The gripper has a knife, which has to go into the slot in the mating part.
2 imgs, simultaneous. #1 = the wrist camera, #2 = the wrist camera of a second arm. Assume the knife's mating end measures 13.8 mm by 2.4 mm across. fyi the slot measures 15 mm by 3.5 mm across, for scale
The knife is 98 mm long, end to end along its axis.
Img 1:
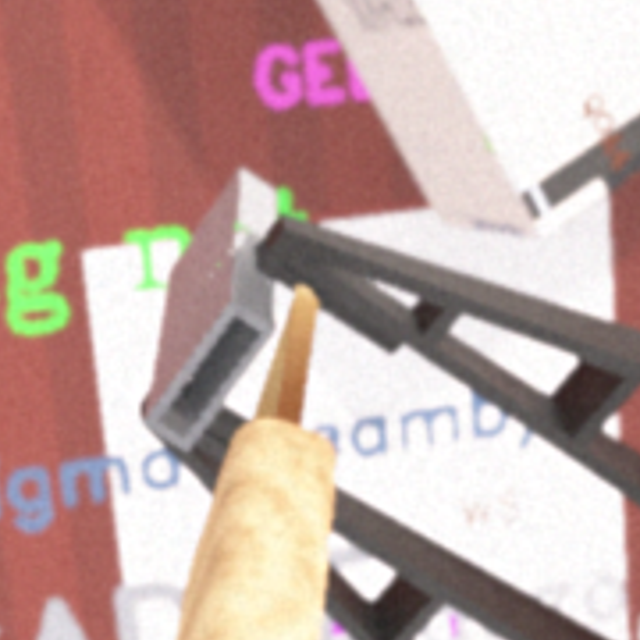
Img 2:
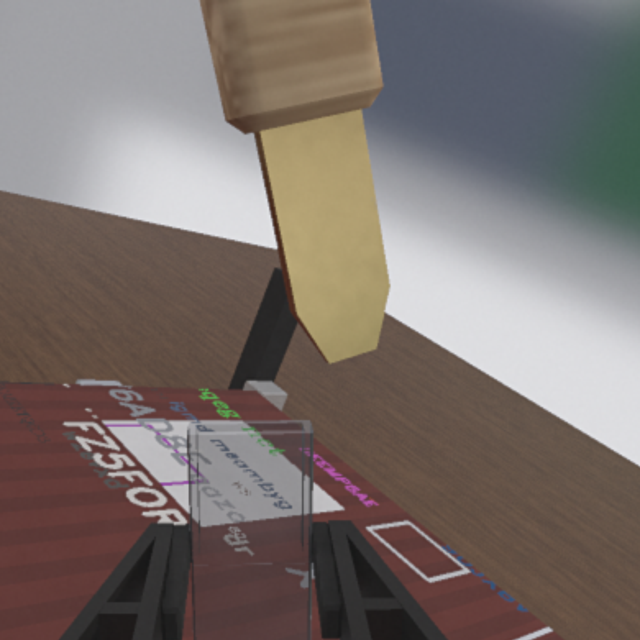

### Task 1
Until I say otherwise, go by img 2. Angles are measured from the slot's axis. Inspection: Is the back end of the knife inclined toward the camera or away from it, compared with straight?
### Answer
The back end is inclined 3.0° toward the camera.

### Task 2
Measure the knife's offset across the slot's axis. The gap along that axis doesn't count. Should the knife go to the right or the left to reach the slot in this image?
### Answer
The left

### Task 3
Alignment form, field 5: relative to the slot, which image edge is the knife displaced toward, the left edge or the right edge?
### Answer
Right edge

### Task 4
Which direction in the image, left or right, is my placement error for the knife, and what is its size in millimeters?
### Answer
Right, 14 mm

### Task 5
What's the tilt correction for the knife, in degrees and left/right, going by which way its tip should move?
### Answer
11.6° left

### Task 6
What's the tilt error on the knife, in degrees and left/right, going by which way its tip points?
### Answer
11.6° right
